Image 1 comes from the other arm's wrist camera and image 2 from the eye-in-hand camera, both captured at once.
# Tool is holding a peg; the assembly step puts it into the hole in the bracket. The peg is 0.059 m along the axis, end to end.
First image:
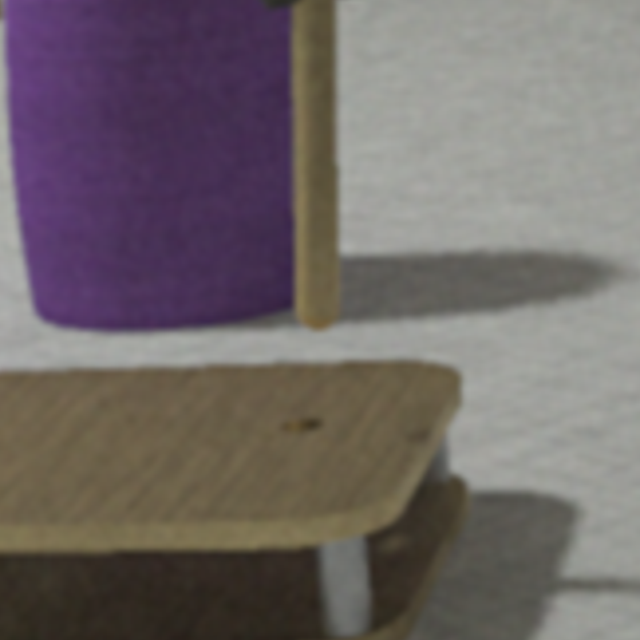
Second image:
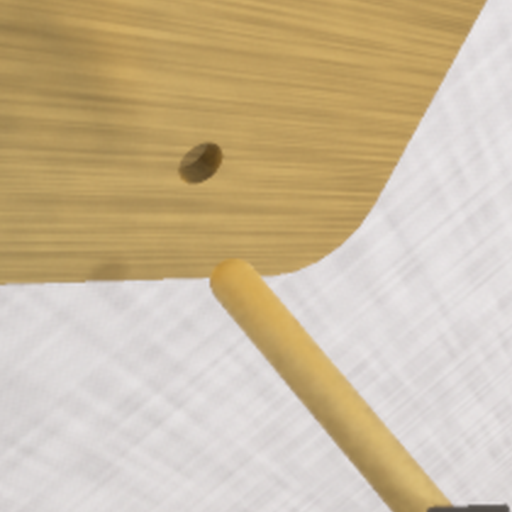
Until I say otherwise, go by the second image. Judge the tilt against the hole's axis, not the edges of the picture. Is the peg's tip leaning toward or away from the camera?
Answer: It's leaning toward the camera.

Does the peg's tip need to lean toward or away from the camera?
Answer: It needs to lean away from the camera.

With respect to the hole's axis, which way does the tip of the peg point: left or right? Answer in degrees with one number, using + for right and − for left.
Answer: 0

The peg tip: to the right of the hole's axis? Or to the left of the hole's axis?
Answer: left

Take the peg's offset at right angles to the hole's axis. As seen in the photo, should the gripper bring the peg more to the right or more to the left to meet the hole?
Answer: It should bring it more to the right.
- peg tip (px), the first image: (318, 331)
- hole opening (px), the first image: (303, 425)
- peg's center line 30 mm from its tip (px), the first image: (314, 47)
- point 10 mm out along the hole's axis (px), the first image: (295, 338)
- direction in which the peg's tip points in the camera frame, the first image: [0.01, 0.95, 0.32]
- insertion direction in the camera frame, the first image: [0.08, 0.92, 0.38]
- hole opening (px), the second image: (200, 163)
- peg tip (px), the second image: (220, 266)
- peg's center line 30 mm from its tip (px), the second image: (408, 491)
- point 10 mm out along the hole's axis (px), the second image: (254, 226)
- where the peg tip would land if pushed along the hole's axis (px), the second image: (159, 191)
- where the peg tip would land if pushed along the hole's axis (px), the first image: (327, 434)

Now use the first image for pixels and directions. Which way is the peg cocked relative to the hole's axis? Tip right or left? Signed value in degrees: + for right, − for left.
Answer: -4
